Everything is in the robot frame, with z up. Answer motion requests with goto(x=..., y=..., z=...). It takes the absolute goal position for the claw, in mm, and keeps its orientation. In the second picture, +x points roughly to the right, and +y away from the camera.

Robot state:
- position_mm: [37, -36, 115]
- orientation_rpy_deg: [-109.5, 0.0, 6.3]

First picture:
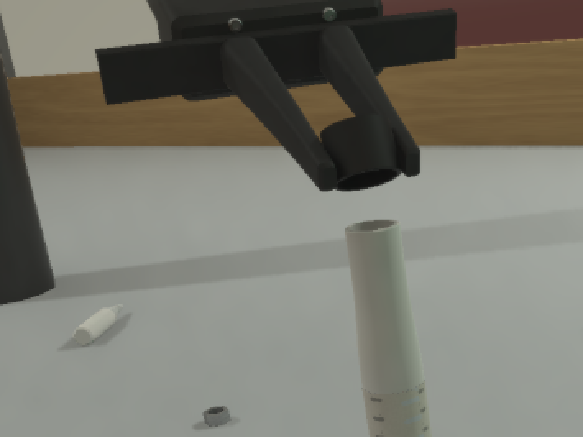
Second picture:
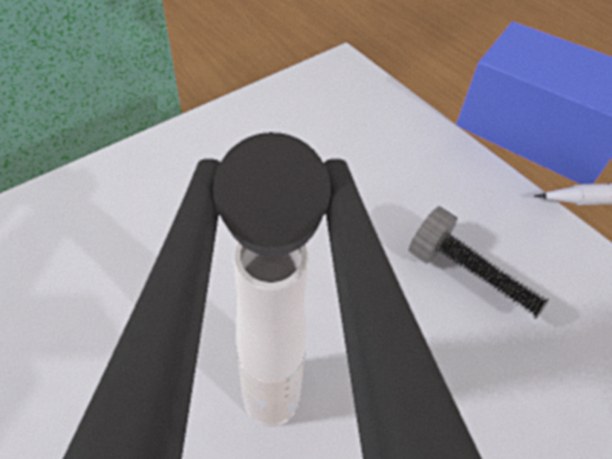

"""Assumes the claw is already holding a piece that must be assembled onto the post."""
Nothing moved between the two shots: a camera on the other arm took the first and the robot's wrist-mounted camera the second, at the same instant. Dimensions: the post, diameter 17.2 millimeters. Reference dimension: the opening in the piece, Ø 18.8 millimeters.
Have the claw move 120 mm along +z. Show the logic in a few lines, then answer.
Now at [37, -36, 115]
Move by [0, 0, 120]
x: 37 + 0 = 37
y: -36 + 0 = -36
z: 115 + 120 = 235
Final answer: goto(x=37, y=-36, z=235)
